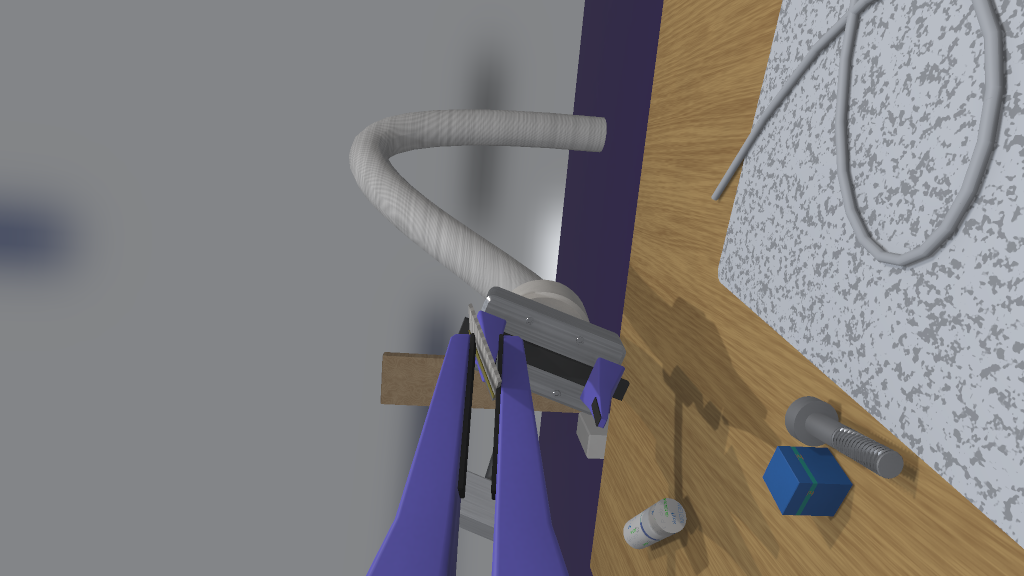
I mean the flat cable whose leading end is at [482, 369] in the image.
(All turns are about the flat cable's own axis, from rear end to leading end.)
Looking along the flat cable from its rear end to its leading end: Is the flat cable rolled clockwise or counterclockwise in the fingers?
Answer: Counterclockwise

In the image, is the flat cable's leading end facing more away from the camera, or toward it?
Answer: Away
